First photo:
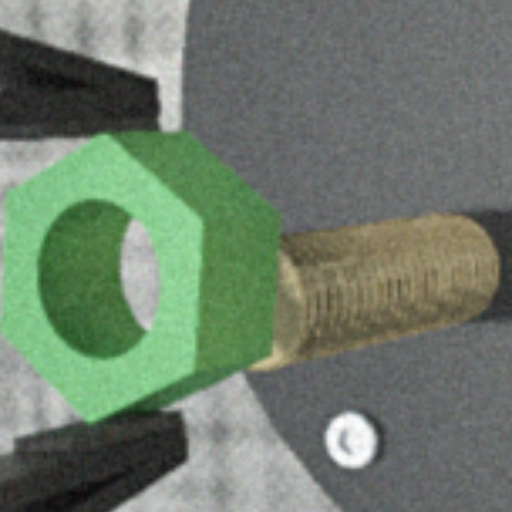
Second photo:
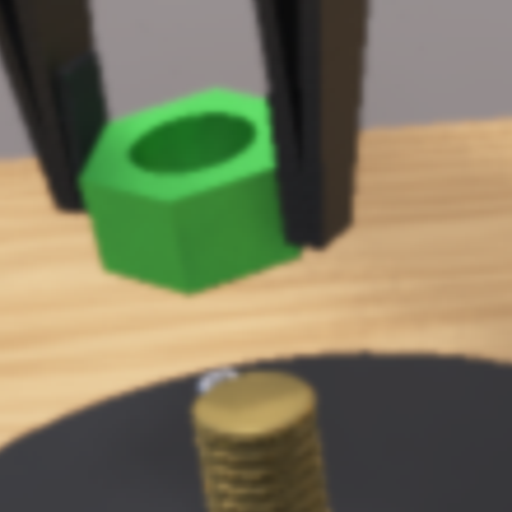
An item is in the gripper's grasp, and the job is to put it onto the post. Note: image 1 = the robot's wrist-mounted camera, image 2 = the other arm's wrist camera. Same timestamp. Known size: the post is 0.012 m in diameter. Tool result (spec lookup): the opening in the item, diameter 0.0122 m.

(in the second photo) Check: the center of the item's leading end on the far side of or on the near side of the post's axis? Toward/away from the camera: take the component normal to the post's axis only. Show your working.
The second photo: leading end at x=212, y=237, post at x=252, y=399
The first photo: leading end at x=180, y=269, post at x=247, y=306
Let g be the gap along the axis, d the offset away from the second photo's camera, and s the offset to the right in the second photo
s ≈ -1.5 mm
In the second photo it looks 15.8 mm out along the axis: 0.87 g + 0.49 d = 15.8
In the first photo it looks 4.8 mm out along the axis: 0.53 g - 0.75 d - 0.4 s = 4.8
Solving: g = 15.2 mm, d = 5.2 mm
Answer: far side
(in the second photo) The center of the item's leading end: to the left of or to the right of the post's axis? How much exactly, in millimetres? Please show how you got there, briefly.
Leading end at x=212, y=237, post at x=252, y=399
Gap along the axis ≈ 15.2 mm
Pushed straight on, it lands at x=233, y=376
Its miss has a component of 15.9 px left
Scale that way ≈ 10.29 px/mm
Offset = 15.9 / 10.29 = 1.5 mm
Answer: left, 1.5 mm
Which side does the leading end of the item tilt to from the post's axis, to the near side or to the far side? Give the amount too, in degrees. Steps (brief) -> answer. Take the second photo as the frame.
Leading end at x=212, y=237
10 mm back along its center line: x=193, y=144
If it were straight, that would be at x=198, y=140
The difference has a component of 2.4 px to the near side
At about 4.15 px/mm, that's 2.4 / 4.15 = 0.6 mm
Its tail end leans asin(0.6 / 10) = 3° that way, so its leading end points to the far side
Answer: far side, 3°
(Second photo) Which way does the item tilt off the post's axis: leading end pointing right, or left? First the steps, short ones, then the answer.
Leading end at x=212, y=237
10 mm back along its center line: x=193, y=144
If it were straight, that would be at x=198, y=140
The difference has a component of 5.9 px left
At about 10.78 px/mm, that's 5.9 / 10.78 = 0.5 mm
Its tail end leans asin(0.5 / 10) = 3° that way, so its leading end points right
Answer: right
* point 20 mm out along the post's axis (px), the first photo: x=115, y=330
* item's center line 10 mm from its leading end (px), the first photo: x=98, y=279
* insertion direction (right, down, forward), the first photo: [0.53, -0.09, 0.85]
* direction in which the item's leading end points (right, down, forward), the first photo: [0.59, -0.08, 0.80]
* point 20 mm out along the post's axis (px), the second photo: x=225, y=212
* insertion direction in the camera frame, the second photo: [0.07, 0.85, 0.53]
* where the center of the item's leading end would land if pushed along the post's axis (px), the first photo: x=277, y=255
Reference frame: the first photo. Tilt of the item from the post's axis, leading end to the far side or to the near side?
near side
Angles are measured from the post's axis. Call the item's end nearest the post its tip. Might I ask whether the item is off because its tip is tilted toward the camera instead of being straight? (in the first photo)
Yes
